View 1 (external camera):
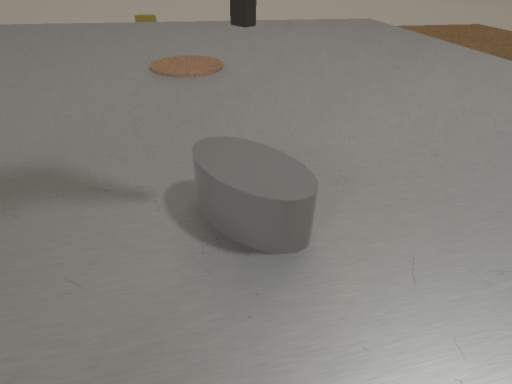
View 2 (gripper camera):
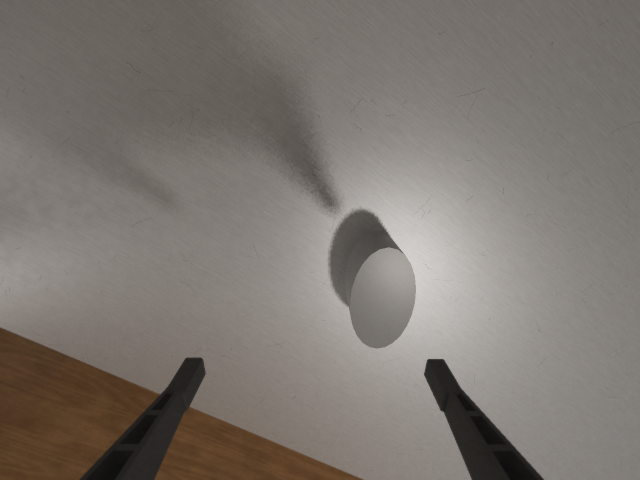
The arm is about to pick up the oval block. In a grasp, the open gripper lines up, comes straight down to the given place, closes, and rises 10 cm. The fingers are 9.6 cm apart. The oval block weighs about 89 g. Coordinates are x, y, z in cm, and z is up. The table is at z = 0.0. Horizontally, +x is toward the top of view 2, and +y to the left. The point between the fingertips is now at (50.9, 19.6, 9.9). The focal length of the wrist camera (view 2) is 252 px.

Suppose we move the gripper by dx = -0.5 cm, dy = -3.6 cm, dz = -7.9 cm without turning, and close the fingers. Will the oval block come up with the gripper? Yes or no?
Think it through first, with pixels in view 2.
Open fingertips: (300, 282) and (429, 284)
Their height above the table: 2.0 cm
Way in: clear.
The fingers overlap it by 1.4 cm from their tips.
Width at the pads: 4.4 cm
Once gripped, the pads press on it about 5° from head-on.
Weight: about 89 g
Center of mass: (377, 289), 0.6 cm horizontally from the middle of where it's gripped
The pads can hold that.
Answer: Yes

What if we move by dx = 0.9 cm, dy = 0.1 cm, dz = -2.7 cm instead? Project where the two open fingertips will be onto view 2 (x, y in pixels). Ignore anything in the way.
(221, 310) and (405, 312)

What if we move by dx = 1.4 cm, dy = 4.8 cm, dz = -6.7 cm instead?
(171, 267) and (316, 269)

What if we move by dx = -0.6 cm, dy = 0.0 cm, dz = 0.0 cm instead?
(206, 375) and (423, 376)

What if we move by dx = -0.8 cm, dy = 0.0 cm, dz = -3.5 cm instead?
(232, 326) and (398, 327)

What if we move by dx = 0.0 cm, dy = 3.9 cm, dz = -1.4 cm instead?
(135, 343) and (333, 344)

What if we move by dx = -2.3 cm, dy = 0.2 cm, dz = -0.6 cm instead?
(214, 391) and (409, 392)

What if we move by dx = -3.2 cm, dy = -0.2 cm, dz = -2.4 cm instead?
(236, 373) and (403, 374)

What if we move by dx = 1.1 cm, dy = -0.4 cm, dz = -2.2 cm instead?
(228, 313) and (419, 315)
